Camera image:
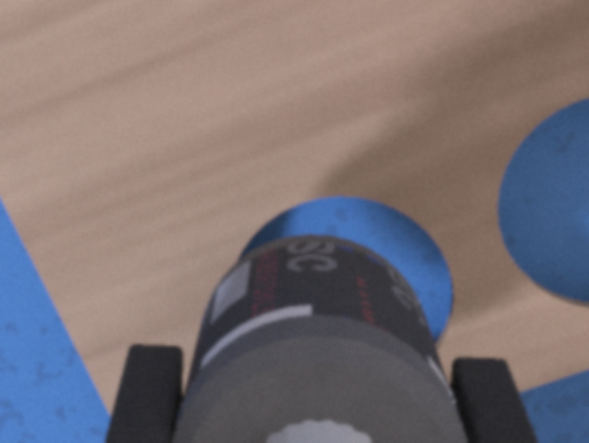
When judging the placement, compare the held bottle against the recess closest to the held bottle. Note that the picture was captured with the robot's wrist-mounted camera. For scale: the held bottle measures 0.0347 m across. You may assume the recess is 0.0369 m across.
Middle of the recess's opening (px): [340, 301]
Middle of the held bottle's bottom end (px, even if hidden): [313, 339]
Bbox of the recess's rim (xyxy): [228, 196, 453, 399]
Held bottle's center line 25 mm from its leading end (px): [317, 425]
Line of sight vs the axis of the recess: 29 degrees
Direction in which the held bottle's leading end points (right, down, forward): [0.05, -0.11, 0.99]
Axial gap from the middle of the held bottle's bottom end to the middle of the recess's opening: 11.3 mm
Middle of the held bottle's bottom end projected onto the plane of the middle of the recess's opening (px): [311, 302]

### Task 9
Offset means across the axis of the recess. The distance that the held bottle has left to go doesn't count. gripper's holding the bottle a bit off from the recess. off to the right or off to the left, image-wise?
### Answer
to the left

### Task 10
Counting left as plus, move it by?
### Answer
-4.9 mm

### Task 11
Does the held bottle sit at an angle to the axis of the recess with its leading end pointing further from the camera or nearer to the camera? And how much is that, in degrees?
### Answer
Further, 7 degrees

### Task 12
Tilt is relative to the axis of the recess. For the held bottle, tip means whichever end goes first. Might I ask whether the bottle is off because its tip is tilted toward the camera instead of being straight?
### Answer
No
